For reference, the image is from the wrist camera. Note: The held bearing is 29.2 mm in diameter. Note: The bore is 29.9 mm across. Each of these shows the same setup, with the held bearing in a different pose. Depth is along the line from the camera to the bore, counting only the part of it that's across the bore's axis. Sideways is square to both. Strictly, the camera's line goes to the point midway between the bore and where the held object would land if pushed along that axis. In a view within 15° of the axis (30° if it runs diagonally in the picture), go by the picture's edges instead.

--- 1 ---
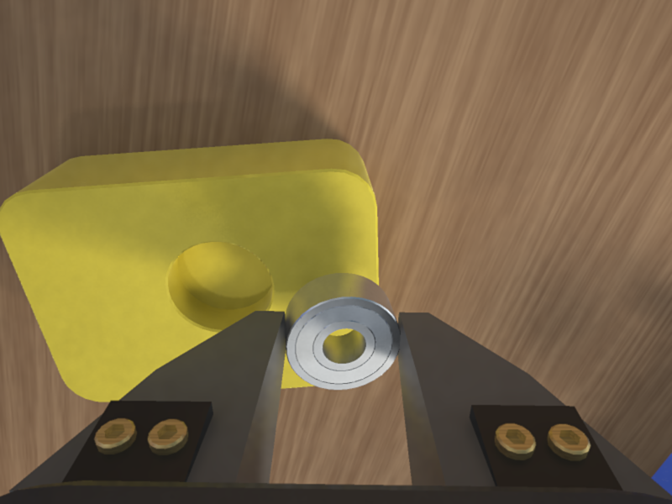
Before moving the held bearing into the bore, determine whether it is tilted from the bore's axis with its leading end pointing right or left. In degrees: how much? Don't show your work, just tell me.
left, 4 degrees
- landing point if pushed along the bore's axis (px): [336, 294]
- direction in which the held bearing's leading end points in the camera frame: [-0.12, -0.46, 0.88]

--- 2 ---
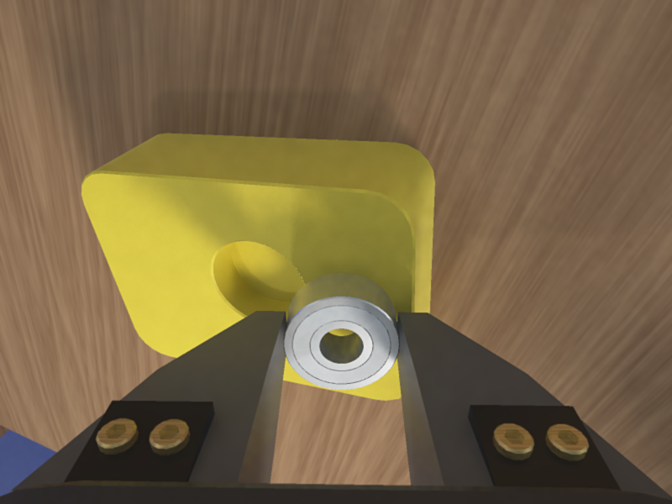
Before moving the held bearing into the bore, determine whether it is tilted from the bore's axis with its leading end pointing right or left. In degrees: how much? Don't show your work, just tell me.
left, 12 degrees
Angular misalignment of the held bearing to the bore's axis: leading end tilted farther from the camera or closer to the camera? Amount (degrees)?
farther, 14 degrees
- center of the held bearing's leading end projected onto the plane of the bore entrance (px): [346, 308]
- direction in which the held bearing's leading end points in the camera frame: [0.02, -0.46, 0.89]

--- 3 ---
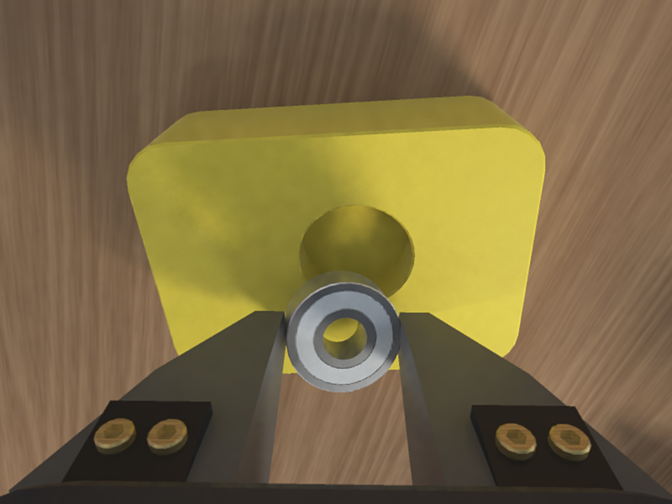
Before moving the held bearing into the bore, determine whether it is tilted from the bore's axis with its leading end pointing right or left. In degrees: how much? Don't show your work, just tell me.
left, 9 degrees
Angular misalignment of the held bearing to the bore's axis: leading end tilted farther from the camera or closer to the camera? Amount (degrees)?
farther, 17 degrees
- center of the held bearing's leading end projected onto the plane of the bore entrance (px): [338, 311]
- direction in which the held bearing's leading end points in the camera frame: [-0.14, -0.21, 0.97]

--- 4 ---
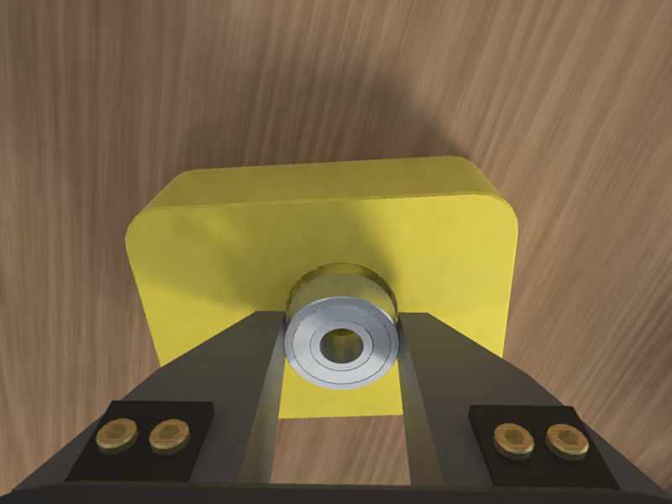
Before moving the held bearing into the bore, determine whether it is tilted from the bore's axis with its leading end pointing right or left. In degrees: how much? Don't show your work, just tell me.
0 degrees
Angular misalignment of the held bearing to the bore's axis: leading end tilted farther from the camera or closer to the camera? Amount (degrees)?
0 degrees
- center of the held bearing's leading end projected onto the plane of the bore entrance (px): [341, 313]
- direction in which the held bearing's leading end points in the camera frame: [0.01, -0.46, 0.89]

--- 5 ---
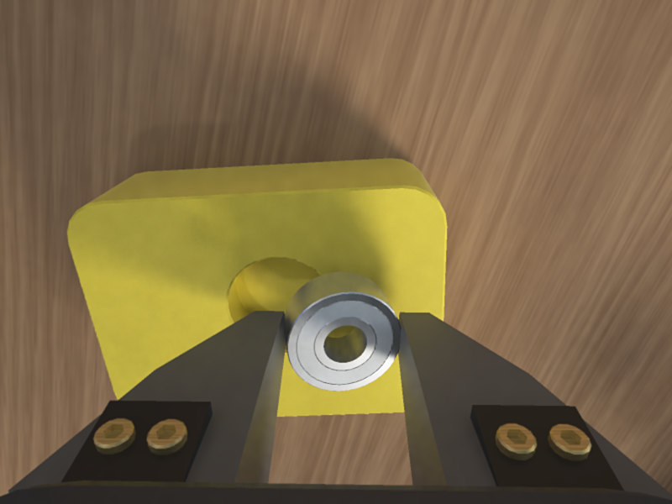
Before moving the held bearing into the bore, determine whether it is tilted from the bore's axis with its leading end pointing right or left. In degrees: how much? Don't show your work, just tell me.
left, 10 degrees
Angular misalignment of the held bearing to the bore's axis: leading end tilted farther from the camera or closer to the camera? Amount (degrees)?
farther, 2 degrees
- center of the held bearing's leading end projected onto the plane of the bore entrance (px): [337, 309]
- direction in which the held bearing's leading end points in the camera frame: [-0.16, -0.39, 0.91]

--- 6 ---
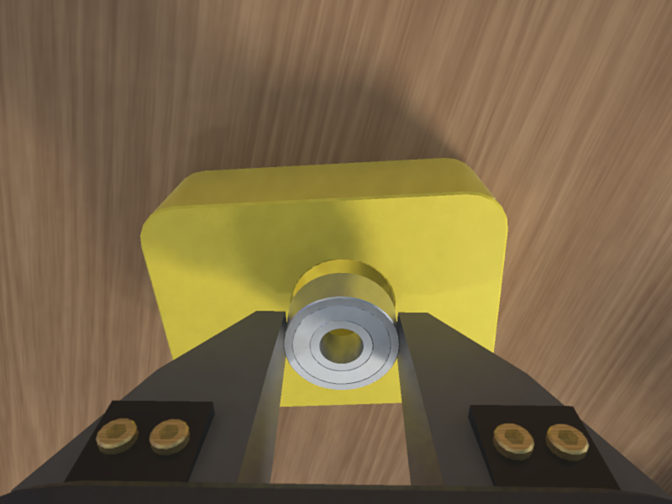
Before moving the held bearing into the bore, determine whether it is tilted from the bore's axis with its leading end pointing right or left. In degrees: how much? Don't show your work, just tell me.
0 degrees
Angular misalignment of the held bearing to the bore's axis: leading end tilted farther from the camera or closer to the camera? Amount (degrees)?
0 degrees
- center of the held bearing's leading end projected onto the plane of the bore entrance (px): [341, 297]
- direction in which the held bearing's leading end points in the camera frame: [0.02, -0.46, 0.89]

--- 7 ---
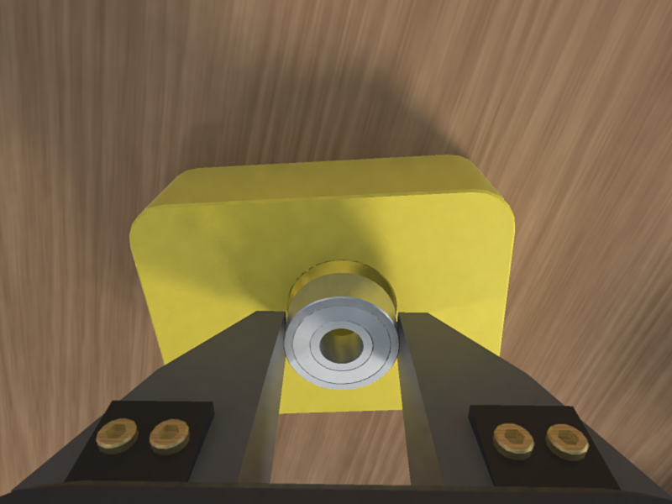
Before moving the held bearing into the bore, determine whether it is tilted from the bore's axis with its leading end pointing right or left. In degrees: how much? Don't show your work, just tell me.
0 degrees
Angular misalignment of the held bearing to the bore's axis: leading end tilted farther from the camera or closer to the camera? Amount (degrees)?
0 degrees
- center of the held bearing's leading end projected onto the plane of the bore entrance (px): [341, 308]
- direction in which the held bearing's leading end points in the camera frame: [0.02, -0.46, 0.89]
